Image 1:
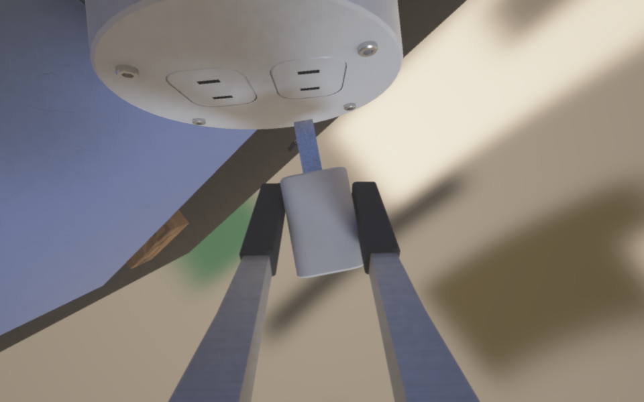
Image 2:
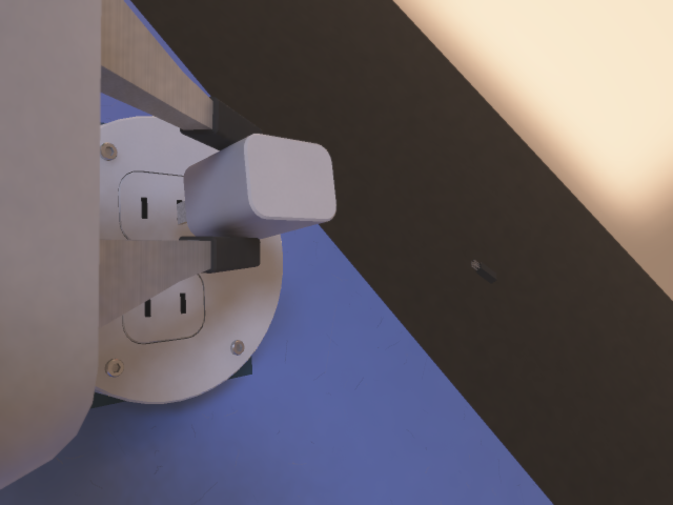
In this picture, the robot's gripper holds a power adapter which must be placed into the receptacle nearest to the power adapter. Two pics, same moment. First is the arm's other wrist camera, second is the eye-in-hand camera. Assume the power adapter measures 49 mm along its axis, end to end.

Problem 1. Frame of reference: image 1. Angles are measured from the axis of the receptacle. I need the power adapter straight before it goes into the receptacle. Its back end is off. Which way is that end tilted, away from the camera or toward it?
Toward the camera.
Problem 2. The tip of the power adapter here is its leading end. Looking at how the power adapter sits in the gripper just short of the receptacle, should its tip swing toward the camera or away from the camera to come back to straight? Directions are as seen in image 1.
Its tip should swing 3° toward the camera.
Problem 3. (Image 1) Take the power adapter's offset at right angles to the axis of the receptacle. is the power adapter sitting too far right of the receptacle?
no
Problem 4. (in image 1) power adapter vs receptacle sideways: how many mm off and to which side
3.3 mm, left
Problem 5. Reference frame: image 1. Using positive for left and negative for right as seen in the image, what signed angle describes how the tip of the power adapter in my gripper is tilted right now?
5°
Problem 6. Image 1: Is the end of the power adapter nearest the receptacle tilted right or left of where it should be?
left
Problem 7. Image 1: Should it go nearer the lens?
Yes
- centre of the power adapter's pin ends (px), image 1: (304, 127)
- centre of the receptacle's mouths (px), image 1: (309, 81)
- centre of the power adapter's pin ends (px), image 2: (197, 215)
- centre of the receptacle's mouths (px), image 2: (162, 209)
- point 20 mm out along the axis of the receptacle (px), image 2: (196, 201)
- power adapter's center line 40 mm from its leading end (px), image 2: (273, 186)
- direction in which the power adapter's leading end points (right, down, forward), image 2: [-0.69, 0.14, 0.71]
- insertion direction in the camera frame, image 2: [-0.73, 0.06, 0.68]
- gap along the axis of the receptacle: 14.2 mm
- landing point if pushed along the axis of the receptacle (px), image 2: (173, 219)
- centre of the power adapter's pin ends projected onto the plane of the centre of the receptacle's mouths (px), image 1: (300, 86)
